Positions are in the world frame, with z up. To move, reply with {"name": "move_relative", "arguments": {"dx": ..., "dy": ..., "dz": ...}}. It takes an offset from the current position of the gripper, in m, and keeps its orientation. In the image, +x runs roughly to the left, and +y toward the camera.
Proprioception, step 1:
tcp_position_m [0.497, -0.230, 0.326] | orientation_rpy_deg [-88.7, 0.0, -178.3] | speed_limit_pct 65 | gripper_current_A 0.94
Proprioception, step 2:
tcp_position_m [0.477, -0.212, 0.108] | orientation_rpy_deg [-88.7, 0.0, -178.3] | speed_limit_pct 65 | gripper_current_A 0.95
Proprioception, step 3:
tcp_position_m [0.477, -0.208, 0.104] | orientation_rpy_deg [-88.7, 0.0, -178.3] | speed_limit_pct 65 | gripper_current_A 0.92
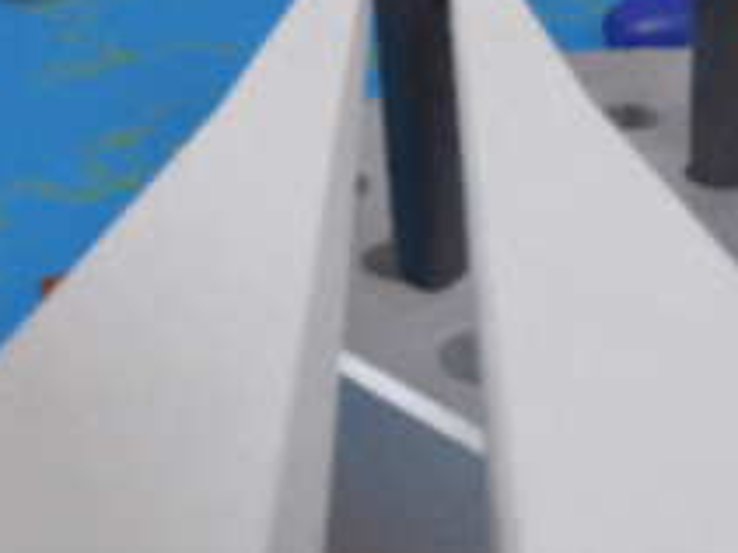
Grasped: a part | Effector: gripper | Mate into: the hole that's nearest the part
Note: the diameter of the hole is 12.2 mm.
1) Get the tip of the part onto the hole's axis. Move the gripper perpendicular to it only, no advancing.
{"name": "move_relative", "arguments": {"dx": -0.007, "dy": 0.004, "dz": 0.000}}

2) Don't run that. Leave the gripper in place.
{"name": "move_relative", "arguments": {"dx": 0.000, "dy": 0.000, "dz": 0.000}}

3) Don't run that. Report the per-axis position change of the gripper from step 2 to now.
[0.000, 0.004, -0.004]
